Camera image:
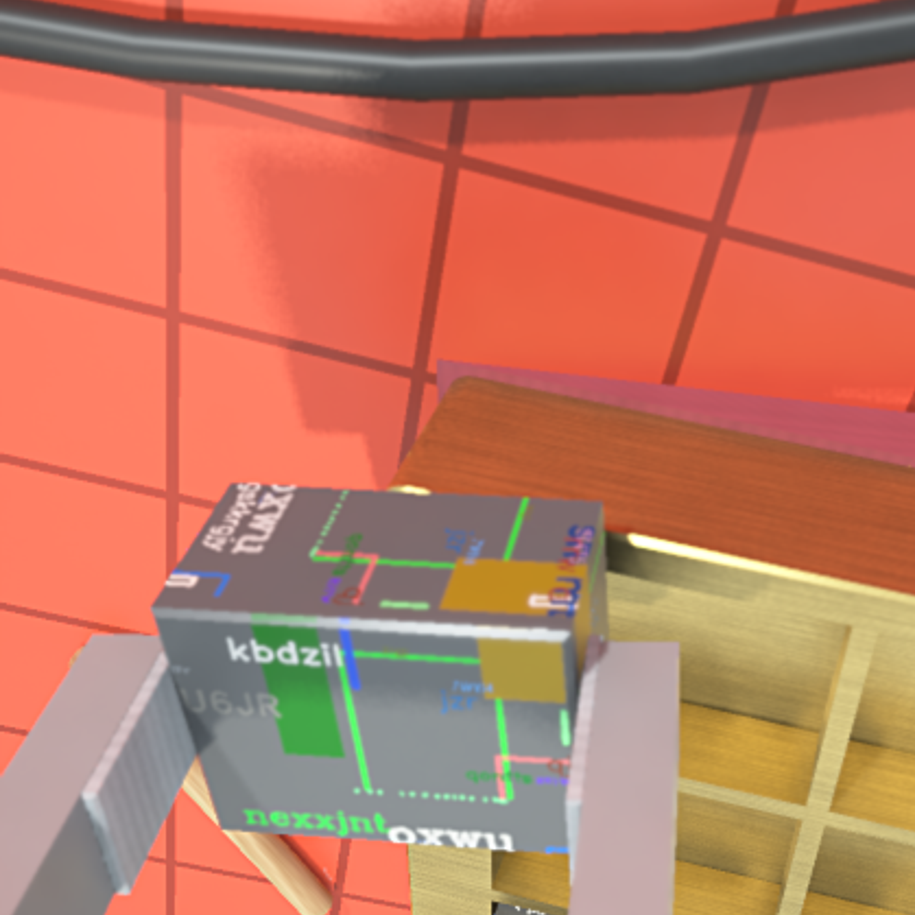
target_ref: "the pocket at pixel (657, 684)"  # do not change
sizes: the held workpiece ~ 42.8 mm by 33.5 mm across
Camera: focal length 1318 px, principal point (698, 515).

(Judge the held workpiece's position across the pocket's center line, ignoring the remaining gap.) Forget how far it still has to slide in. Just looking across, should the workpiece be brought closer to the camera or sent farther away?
farther away
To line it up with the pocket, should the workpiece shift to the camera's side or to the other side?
the other side
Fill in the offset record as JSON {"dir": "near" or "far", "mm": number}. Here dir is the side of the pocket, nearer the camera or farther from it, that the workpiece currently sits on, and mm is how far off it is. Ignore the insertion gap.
{"dir": "near", "mm": 7}
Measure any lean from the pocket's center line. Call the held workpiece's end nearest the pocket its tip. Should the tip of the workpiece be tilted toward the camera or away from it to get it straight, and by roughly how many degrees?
Toward the camera, 6°
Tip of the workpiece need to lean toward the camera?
Yes
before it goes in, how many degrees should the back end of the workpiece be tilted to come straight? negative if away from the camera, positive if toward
-6°
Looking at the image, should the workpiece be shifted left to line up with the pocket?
No
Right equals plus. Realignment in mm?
30 mm
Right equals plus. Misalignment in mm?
-30 mm
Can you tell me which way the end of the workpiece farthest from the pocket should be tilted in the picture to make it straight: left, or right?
Left
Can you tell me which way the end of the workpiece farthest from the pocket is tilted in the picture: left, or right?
Right
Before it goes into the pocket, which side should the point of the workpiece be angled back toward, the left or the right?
It should be angled back toward the right.
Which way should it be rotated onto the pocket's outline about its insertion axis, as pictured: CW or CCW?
CW
